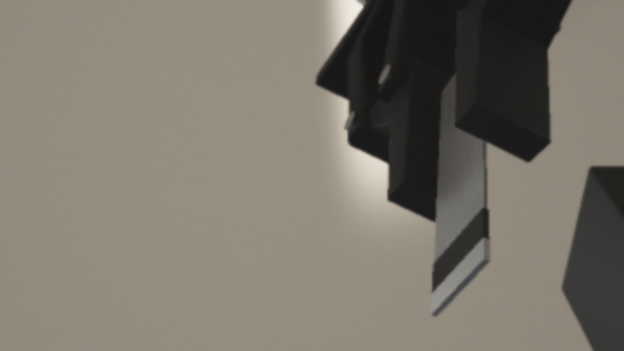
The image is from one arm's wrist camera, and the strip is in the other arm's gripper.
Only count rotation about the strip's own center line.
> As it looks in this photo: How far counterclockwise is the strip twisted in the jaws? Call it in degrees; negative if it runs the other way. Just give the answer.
5
